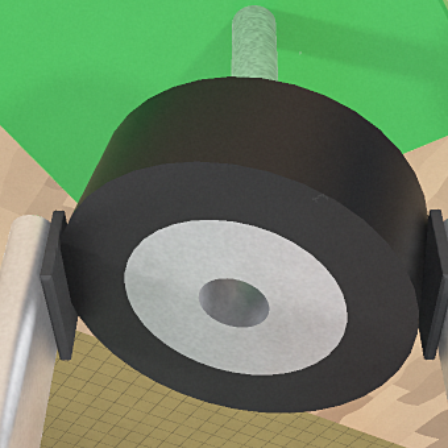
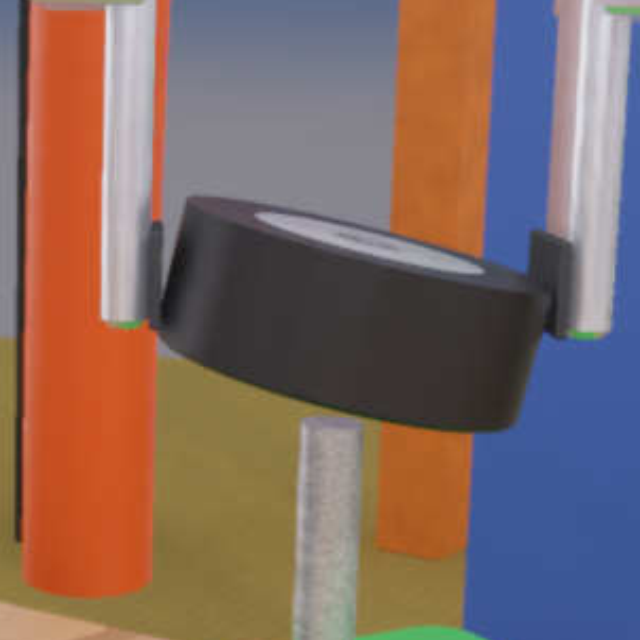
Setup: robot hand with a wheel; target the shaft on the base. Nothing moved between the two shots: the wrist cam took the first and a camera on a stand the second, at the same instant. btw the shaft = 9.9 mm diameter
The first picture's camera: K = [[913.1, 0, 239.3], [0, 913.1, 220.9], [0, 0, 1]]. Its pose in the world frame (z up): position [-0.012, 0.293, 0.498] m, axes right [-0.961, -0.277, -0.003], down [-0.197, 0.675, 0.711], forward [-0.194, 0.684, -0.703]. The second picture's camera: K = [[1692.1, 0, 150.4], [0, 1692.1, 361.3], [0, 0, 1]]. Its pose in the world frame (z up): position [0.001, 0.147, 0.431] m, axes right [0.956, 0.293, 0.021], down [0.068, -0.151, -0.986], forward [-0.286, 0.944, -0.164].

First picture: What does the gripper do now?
Swing the wheel's tail end 12 degrees right, pivoting on its leading end. Shift the wheel 0.7 mm left and 5.9 mm farther from the camera. Then guide it straight on.
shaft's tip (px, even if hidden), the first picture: (256, 202)
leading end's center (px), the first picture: (260, 212)
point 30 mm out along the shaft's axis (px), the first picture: (258, 335)
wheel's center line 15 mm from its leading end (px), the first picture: (241, 275)
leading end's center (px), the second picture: (333, 375)
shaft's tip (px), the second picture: (332, 422)
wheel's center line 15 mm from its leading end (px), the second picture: (358, 280)
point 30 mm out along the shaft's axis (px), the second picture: (339, 230)
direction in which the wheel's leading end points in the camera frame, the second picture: [-0.23, 0.96, 0.19]
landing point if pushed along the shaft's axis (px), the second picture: (331, 430)
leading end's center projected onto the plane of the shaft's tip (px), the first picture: (259, 178)
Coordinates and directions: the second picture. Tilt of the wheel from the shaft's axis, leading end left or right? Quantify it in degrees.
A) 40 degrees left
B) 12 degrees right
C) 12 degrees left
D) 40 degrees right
C
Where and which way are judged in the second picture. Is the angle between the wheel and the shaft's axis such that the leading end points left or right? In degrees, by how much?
12 degrees left
